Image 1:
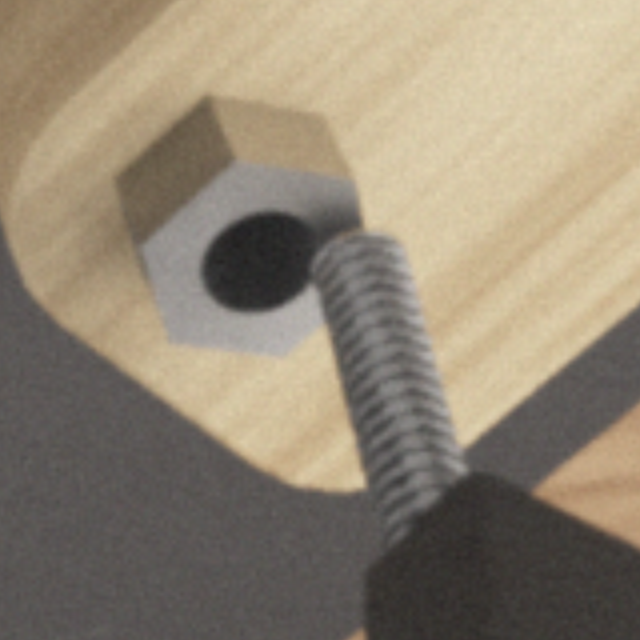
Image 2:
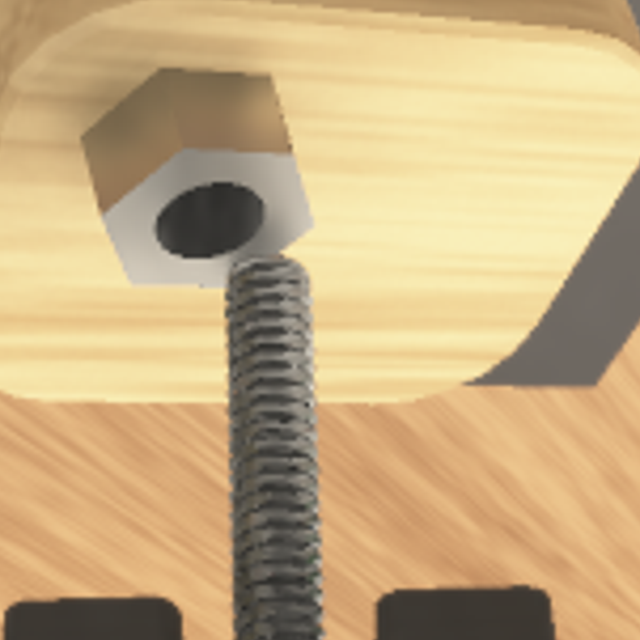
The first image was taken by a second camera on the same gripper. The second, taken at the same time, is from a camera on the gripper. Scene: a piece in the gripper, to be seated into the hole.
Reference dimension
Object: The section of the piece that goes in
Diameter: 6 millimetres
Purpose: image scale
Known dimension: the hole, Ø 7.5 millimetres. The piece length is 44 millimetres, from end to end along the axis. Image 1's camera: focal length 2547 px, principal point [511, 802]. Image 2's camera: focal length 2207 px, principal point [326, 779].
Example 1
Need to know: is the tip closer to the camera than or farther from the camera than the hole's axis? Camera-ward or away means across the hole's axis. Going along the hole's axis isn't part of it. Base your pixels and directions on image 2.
Farther
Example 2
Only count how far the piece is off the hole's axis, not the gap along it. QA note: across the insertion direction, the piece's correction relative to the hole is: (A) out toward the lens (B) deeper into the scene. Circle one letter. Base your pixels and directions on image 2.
A
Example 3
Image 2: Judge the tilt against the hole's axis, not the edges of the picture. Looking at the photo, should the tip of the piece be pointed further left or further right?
It should be pointed further left.
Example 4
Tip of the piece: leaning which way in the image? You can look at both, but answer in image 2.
Right
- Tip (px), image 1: [358, 260]
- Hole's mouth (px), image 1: [261, 263]
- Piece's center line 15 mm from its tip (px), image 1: [410, 457]
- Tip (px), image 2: [268, 278]
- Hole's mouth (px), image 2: [210, 221]
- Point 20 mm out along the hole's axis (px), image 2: [278, 470]
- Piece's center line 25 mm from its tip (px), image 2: [277, 602]
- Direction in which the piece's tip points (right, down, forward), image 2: [-0.04, -0.91, 0.41]
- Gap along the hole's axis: 2.1 mm
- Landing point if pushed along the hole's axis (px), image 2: [261, 253]
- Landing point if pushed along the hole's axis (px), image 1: [348, 239]
